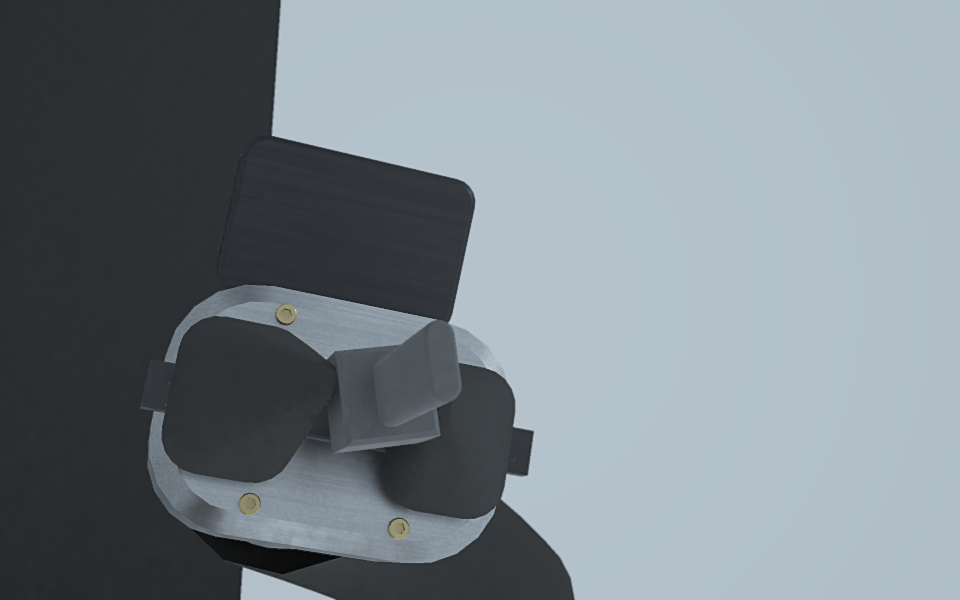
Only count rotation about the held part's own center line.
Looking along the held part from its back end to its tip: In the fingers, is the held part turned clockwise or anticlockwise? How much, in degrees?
clockwise, 16.9 degrees
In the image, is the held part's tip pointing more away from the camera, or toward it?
toward
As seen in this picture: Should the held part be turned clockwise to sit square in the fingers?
yes
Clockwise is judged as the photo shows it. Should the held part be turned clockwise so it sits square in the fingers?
yes
